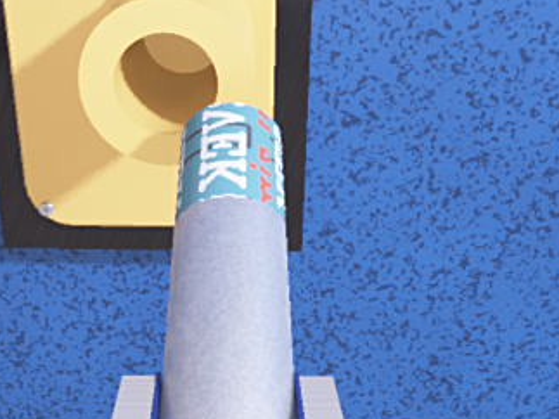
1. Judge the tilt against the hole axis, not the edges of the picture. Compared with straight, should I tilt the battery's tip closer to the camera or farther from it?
Farther from the camera.

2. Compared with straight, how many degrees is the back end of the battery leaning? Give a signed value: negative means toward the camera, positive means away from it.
+21°

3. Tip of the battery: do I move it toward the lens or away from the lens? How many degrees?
Away from the lens, 21°

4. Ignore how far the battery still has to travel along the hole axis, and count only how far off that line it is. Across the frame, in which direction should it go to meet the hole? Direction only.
left

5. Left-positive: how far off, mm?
-13.8 mm

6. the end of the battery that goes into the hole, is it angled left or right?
left

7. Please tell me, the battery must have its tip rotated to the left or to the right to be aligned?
To the right.

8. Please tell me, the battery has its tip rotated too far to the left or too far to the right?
Too far to the left.

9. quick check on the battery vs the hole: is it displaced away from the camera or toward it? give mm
away from the camera, 6.4 mm

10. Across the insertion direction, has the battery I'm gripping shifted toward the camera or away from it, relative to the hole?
It has shifted away from the camera.

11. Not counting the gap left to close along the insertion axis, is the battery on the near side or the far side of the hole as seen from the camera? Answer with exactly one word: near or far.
far
